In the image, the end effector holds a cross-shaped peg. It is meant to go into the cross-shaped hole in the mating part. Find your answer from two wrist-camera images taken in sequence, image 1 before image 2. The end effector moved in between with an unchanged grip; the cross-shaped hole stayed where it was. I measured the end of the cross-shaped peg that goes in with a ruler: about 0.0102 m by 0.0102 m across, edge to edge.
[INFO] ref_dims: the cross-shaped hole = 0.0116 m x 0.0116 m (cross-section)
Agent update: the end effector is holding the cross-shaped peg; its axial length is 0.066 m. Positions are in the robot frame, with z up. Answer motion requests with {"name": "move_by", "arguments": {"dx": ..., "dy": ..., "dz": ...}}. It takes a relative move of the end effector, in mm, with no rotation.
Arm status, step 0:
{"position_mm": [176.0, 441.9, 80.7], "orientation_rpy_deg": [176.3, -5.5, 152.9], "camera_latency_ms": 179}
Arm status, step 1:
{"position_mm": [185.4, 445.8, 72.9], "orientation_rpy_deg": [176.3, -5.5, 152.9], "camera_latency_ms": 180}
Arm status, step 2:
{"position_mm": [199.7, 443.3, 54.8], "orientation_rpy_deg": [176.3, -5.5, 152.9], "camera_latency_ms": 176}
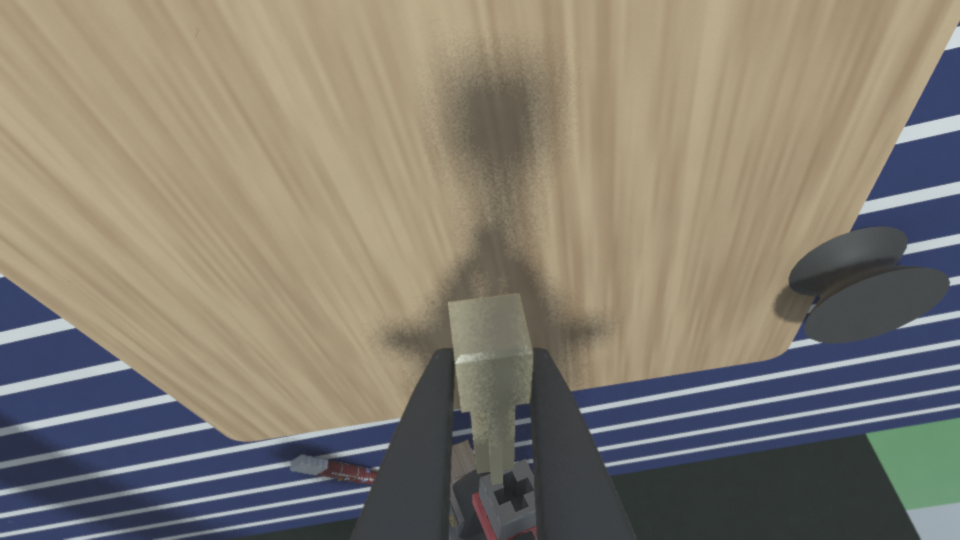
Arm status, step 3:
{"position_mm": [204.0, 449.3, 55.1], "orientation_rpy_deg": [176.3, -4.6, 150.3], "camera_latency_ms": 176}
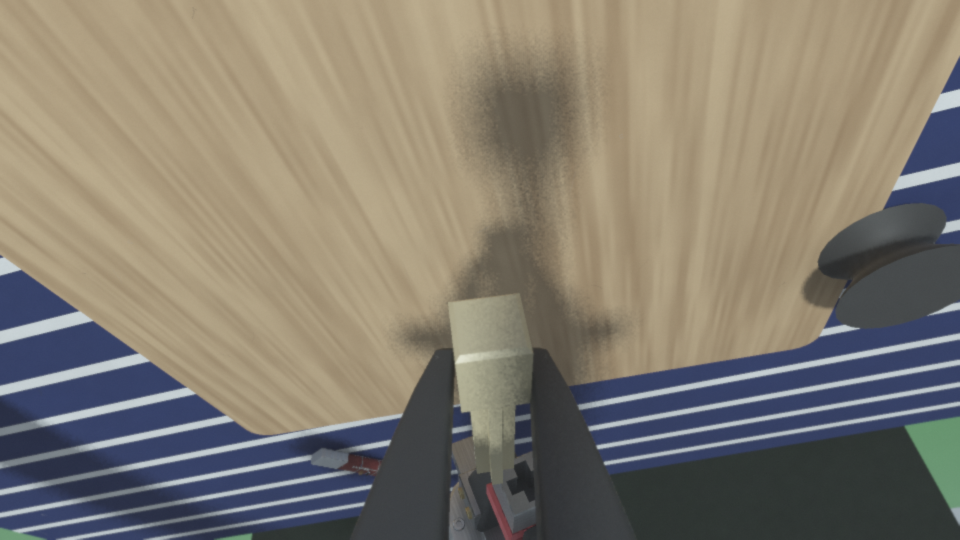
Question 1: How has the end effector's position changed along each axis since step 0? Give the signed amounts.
[28.0, 7.4, -25.6]
